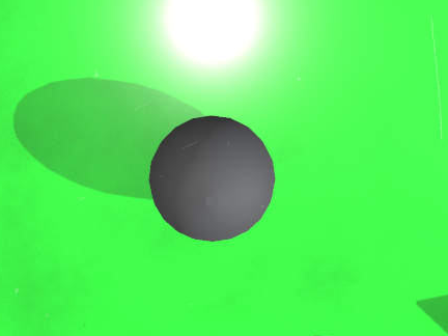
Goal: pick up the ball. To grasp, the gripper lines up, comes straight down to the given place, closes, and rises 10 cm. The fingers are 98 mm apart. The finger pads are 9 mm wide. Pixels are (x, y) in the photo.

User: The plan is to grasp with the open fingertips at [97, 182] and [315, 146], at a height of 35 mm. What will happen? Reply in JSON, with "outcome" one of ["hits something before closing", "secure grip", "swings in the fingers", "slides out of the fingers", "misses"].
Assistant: {"outcome": "secure grip"}
